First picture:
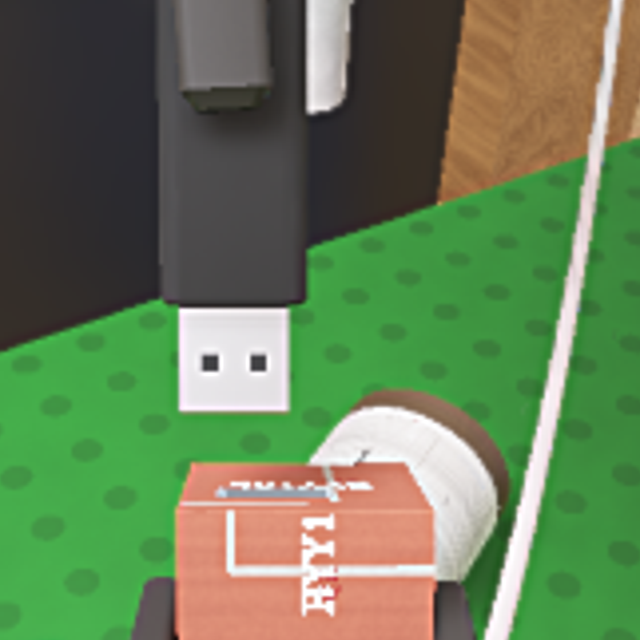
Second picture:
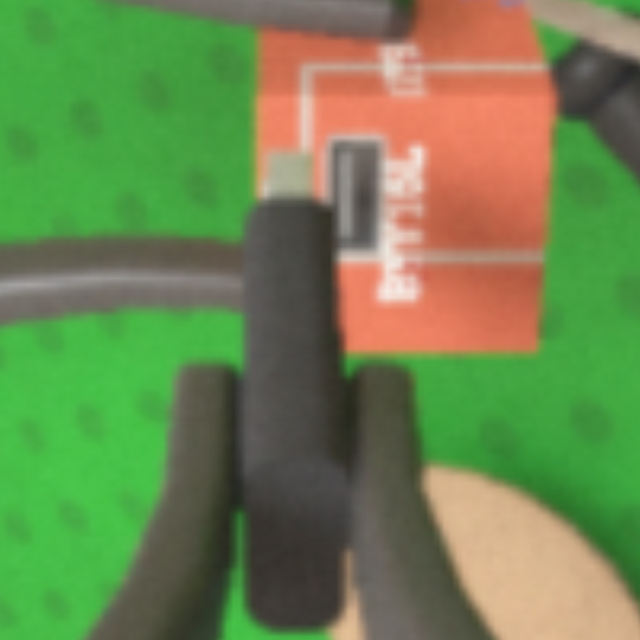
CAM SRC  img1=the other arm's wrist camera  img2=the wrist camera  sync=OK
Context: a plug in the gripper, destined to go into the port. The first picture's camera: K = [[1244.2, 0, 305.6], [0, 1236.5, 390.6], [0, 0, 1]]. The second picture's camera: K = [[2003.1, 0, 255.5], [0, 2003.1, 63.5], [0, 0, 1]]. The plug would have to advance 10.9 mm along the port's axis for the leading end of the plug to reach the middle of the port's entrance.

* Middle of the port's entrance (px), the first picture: (274, 492)
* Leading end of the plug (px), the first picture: (234, 410)
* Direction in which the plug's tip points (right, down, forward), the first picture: [0.00, 0.99, 0.13]
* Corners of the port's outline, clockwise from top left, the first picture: (222, 488), (326, 488), (328, 497), (220, 497)
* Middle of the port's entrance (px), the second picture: (355, 196)
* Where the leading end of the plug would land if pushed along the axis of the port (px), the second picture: (286, 155)
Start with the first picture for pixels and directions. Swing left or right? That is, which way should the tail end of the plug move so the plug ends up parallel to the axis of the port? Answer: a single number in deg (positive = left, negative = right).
0
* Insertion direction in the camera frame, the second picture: [0.00, -0.41, 0.91]
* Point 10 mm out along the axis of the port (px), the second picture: (359, 246)
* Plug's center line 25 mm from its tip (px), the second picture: (291, 353)
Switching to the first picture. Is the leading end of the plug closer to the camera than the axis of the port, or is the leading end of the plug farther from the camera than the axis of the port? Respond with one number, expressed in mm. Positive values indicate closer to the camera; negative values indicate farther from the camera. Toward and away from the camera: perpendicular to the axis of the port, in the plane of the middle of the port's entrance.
+6.7
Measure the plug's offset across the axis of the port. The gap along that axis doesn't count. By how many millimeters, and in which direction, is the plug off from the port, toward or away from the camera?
6.7 mm toward the camera
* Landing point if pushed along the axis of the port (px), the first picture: (235, 505)
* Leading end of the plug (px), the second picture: (288, 208)
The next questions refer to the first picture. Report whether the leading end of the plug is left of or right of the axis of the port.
Left
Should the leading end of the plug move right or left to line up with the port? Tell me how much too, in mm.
4.6 mm right
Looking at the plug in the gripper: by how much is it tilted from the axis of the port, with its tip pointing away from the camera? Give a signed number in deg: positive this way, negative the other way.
0
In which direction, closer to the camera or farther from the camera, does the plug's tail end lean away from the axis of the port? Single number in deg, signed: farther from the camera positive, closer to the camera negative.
0
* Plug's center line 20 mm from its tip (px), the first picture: (234, 231)
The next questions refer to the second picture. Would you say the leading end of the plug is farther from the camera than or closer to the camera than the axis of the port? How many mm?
4.9 mm closer
